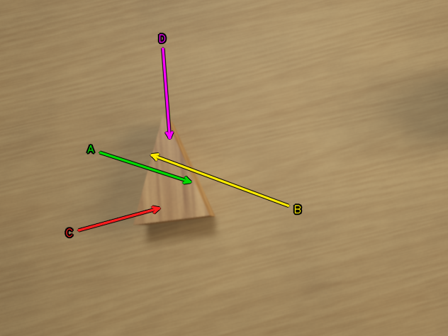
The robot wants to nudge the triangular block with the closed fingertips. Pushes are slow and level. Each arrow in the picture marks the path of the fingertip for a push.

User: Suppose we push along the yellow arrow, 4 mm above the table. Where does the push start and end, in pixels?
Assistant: From [288, 205] to [152, 155]

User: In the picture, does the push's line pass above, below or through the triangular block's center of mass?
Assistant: Above it

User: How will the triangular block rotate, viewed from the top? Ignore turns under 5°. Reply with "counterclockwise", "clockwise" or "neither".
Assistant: counterclockwise
